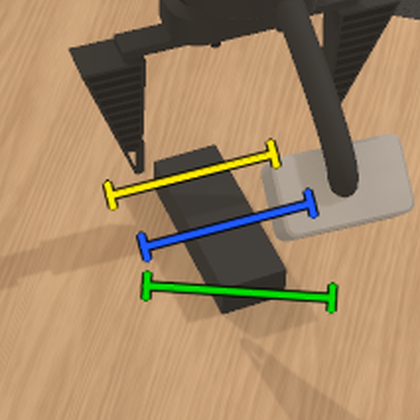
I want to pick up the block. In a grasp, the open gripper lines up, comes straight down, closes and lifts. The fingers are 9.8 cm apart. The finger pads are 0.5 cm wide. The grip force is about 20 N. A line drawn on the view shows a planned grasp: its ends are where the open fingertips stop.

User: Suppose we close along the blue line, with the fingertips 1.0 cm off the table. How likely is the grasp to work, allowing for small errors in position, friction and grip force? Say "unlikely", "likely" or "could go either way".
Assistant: likely
